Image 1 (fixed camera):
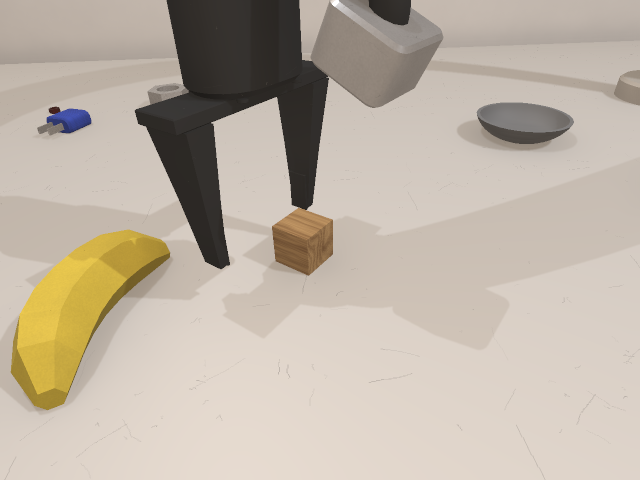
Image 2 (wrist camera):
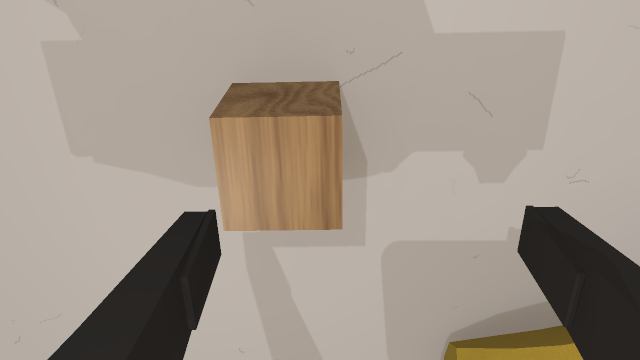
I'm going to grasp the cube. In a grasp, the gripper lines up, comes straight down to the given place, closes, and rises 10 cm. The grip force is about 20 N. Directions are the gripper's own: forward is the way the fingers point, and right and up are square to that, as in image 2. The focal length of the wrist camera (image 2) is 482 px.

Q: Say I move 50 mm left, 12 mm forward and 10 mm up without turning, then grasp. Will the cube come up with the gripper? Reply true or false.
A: false
